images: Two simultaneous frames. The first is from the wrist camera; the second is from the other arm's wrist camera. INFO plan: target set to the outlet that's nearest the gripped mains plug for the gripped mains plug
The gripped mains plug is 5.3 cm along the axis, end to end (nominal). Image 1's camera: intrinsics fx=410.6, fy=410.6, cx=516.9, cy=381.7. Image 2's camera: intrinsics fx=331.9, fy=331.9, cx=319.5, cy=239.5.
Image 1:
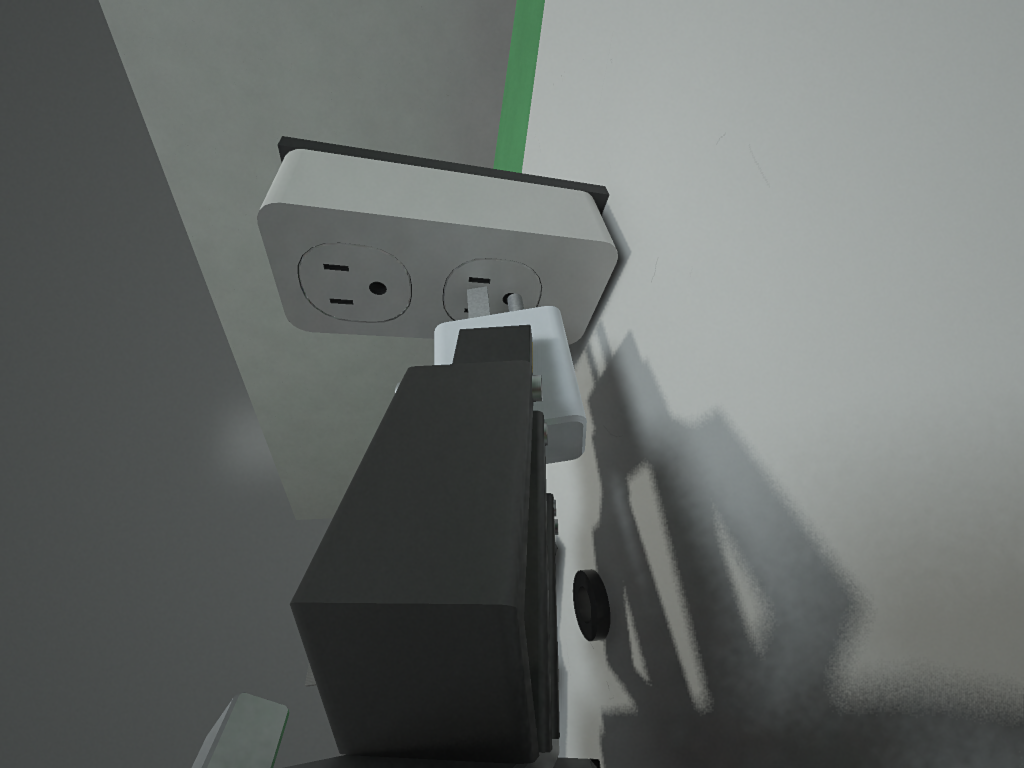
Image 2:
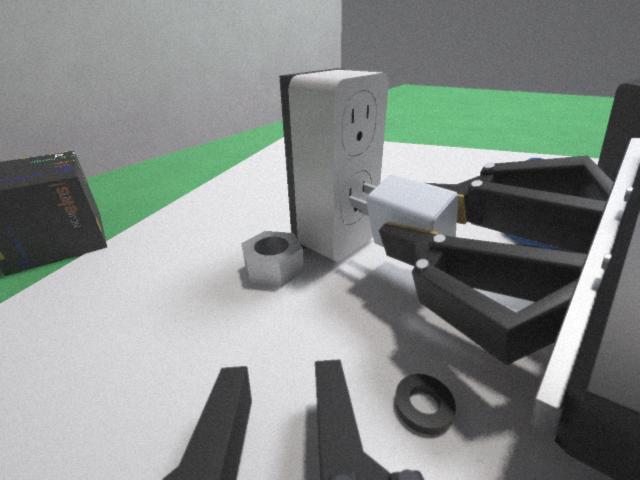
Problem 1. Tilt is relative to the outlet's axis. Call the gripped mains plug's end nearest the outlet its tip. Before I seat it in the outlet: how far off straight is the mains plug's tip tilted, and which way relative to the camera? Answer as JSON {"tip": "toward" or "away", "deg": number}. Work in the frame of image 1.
{"tip": "toward", "deg": 3}
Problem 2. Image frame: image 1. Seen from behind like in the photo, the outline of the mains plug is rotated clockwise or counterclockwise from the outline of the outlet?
counterclockwise
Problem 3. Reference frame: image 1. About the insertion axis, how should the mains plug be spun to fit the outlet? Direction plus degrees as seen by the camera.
CW 19°
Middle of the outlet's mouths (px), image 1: (492, 297)
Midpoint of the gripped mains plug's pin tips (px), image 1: (496, 300)
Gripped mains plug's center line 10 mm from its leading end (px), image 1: (499, 323)
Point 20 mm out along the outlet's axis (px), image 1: (498, 342)
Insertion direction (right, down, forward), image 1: [-0.12, -0.79, 0.60]
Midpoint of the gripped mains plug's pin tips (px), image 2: (358, 200)
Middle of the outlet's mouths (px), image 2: (356, 198)
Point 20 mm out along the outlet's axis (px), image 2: (386, 208)
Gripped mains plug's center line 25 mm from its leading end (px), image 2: (395, 214)
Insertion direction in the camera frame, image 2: [-0.74, -0.34, 0.57]
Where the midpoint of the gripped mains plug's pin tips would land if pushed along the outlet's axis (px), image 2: (356, 200)
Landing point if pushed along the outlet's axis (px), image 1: (496, 297)
